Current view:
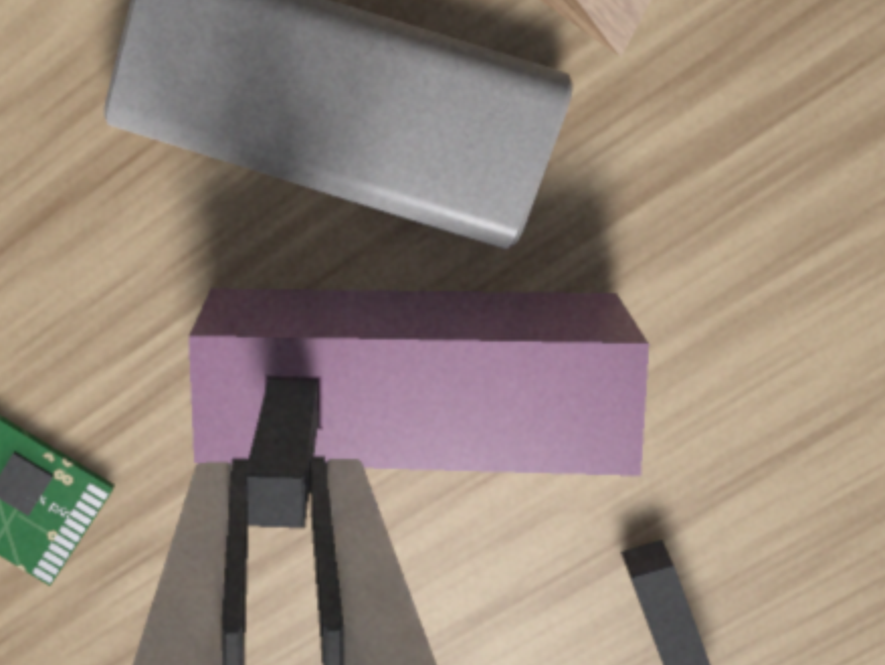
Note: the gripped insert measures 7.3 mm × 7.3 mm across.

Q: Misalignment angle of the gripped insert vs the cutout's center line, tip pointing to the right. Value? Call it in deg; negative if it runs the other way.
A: 0
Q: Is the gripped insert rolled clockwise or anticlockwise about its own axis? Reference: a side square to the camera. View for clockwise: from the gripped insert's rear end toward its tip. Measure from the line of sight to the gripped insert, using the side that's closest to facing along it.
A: anticlockwise
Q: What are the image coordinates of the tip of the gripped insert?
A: (292,402)
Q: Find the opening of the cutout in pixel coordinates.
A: (293,402)
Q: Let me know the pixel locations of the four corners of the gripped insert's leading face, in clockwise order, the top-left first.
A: (267,379), (317,380), (318,425), (268,424)
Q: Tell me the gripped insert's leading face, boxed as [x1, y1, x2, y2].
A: [267, 379, 318, 425]
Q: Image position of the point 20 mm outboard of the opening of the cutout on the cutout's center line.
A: (281,472)
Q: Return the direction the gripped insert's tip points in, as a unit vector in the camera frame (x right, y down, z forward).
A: [0.10, -0.23, 0.97]
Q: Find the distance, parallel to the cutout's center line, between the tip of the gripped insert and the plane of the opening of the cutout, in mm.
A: 0.2 mm
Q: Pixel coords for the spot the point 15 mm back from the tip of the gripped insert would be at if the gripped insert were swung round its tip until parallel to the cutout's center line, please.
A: (283,453)
